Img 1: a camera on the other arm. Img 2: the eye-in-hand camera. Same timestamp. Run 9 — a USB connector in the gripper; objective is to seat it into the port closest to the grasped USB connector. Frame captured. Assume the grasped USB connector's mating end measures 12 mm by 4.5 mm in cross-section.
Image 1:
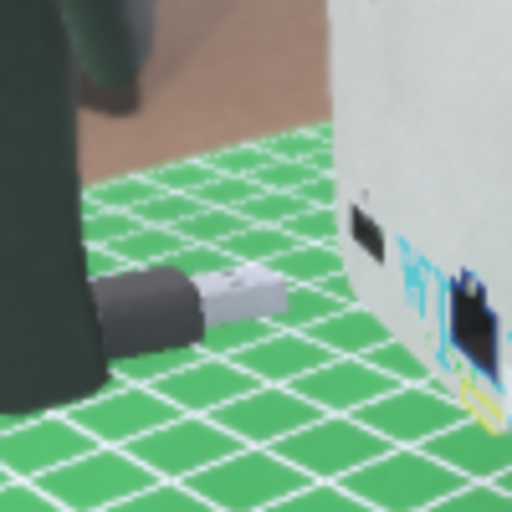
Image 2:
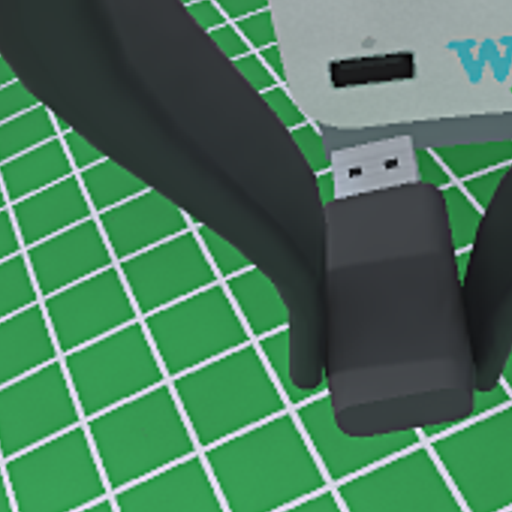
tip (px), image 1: [275, 287]
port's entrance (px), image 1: [367, 233]
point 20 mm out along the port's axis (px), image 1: [223, 255]
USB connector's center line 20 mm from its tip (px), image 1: [130, 313]
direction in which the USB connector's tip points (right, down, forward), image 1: [0.93, -0.19, 0.33]
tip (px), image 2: [373, 152]
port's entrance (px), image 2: [372, 69]
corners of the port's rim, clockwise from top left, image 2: [328, 62], [412, 51], [414, 77], [333, 88]
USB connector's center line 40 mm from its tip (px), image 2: [399, 370]
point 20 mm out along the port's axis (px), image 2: [385, 151]
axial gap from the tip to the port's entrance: 1.26 cm
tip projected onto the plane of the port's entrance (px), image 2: [366, 102]
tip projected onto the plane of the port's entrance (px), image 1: [364, 273]
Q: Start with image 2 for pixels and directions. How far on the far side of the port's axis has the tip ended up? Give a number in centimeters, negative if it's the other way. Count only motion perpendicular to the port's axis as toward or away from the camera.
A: 0.63
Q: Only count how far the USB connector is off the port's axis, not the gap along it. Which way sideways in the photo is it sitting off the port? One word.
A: left
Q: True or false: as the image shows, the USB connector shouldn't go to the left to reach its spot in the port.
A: True
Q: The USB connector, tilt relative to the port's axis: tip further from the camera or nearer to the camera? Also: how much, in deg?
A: nearer, 1°
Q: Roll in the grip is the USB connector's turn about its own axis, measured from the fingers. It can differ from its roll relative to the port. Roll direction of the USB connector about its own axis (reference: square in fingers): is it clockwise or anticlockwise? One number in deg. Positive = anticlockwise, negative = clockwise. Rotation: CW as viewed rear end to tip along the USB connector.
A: 18
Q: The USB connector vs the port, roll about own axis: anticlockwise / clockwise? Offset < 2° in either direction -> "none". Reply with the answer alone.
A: anticlockwise
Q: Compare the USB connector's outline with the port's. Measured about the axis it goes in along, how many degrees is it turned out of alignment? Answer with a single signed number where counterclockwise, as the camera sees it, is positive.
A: +8 degrees
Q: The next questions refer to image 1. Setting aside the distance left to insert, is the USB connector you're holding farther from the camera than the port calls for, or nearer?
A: Farther
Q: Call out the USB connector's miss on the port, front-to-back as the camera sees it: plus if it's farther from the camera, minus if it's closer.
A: +3.8 mm
